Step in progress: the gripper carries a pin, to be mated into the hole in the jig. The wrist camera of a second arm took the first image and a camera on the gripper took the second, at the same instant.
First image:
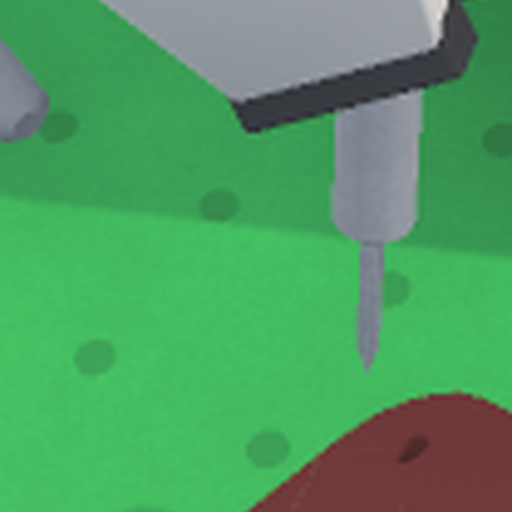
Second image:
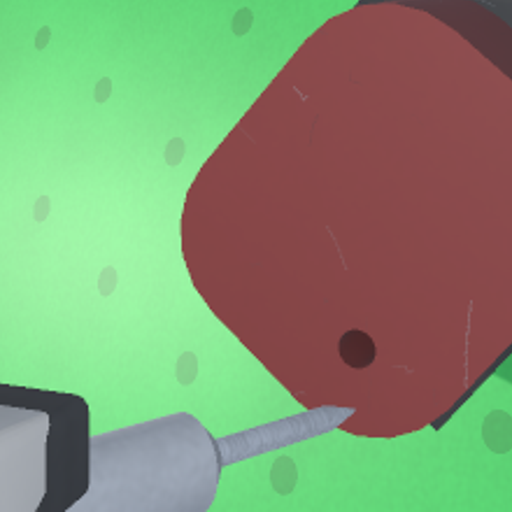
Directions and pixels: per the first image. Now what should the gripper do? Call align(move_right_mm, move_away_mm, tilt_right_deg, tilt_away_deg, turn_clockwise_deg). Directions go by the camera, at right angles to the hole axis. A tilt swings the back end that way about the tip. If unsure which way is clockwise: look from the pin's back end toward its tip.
align(0.2, -3.0, -23, 18, 0)
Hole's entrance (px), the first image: (410, 449)
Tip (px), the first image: (366, 371)
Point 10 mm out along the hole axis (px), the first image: (360, 353)
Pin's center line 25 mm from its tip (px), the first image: (377, 131)
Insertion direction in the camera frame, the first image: [0.42, 0.86, 0.28]
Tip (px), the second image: (353, 410)
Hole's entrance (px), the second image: (357, 349)
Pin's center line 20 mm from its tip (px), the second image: (145, 476)
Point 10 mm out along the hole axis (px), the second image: (320, 391)
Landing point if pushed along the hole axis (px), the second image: (376, 380)
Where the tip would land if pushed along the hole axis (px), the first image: (399, 434)
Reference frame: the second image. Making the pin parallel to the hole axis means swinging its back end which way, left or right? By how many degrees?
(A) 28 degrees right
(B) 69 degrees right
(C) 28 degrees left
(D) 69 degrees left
A
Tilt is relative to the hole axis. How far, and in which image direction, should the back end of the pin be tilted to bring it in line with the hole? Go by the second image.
28° to the right
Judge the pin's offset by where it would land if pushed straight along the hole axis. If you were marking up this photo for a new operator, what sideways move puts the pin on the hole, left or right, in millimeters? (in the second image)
Left, 2 mm
